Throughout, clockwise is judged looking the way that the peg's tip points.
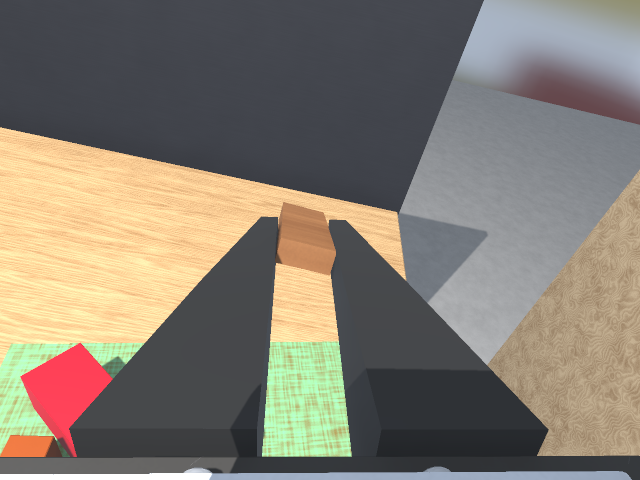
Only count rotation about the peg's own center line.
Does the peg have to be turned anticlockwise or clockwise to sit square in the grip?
Anticlockwise
